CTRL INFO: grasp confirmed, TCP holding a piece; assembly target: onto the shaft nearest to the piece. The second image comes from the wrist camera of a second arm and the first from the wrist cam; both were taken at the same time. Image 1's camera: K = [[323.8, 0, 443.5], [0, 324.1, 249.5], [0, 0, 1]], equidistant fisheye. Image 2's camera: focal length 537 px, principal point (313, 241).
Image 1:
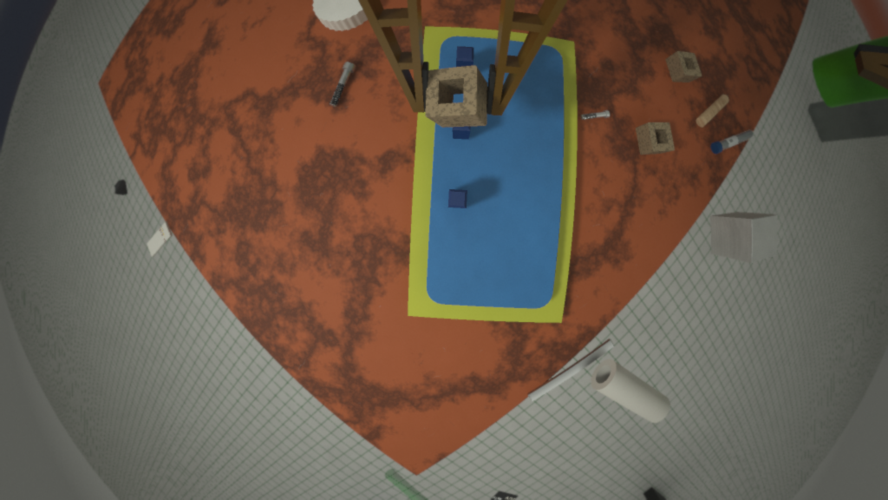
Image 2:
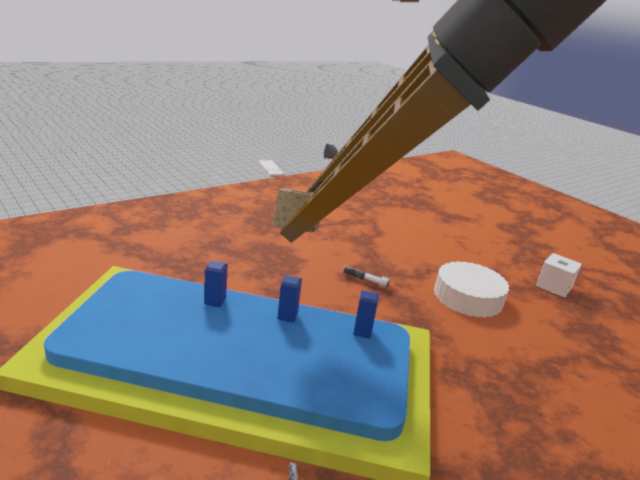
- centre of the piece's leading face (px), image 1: (464, 104)
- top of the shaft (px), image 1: (461, 121)
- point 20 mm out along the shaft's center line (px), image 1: (462, 111)
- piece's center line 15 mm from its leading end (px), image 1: (453, 93)
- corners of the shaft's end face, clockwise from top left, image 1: (455, 114), (469, 115), (468, 128), (454, 127)
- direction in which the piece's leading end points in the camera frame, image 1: [0.35, -0.12, 0.93]
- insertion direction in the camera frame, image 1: [0.03, -0.13, 0.99]
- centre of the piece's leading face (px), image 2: (296, 227)
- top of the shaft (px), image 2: (291, 279)
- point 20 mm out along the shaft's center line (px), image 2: (295, 248)
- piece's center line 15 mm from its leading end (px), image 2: (300, 199)
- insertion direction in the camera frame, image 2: [-0.11, 0.89, 0.45]
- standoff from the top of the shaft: 3.26 cm
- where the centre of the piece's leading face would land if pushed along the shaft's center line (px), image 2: (290, 279)
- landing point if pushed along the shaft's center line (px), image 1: (462, 122)
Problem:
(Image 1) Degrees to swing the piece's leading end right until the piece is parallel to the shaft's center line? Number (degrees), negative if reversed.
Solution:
-18
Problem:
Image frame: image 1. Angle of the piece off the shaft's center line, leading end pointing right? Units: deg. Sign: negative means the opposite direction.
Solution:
+18
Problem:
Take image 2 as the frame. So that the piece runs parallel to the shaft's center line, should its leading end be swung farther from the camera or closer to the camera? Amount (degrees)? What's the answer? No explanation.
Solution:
farther, 18 degrees
